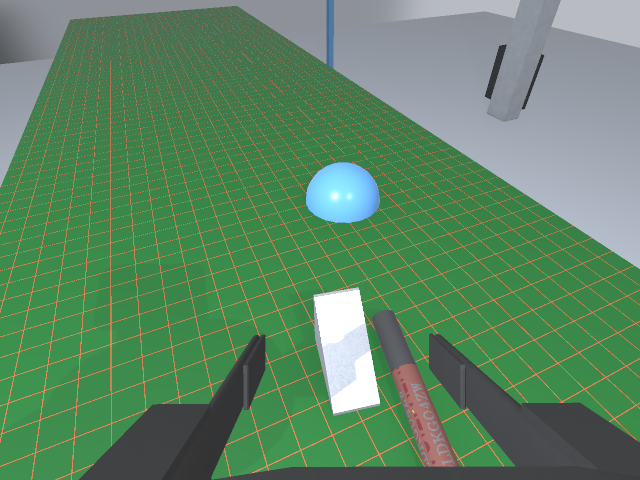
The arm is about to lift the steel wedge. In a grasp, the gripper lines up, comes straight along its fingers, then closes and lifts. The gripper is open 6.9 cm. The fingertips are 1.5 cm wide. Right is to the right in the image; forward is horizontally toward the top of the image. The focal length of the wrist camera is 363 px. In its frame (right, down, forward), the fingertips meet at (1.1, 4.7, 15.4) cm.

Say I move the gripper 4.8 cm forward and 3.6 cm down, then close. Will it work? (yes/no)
no
